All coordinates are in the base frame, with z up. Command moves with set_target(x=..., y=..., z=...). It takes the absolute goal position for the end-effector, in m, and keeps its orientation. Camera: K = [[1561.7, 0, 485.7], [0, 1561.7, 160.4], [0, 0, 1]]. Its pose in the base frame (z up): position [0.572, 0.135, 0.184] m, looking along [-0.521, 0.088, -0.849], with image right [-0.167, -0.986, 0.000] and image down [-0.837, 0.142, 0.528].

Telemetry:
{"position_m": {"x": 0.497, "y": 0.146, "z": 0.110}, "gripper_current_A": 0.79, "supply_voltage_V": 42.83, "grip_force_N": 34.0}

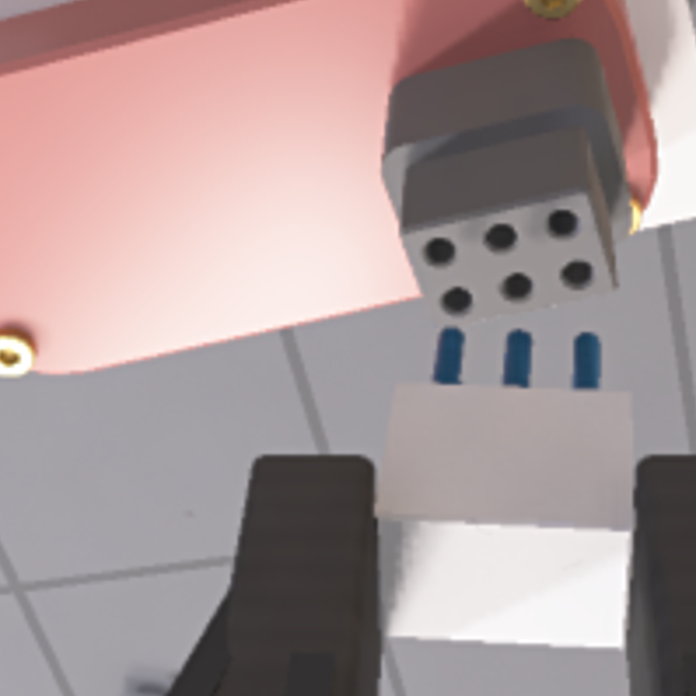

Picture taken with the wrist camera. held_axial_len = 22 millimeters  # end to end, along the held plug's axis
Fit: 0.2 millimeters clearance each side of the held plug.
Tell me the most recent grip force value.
34.0 N
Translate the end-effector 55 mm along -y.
set_target(x=0.497, y=0.091, z=0.110)
